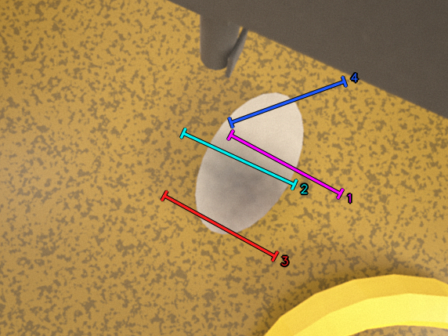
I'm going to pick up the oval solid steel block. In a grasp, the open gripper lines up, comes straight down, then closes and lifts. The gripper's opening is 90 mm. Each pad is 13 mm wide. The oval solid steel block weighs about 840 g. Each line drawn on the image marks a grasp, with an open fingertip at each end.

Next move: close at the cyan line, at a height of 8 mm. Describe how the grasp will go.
It's held firmly, and lifts cleanly.
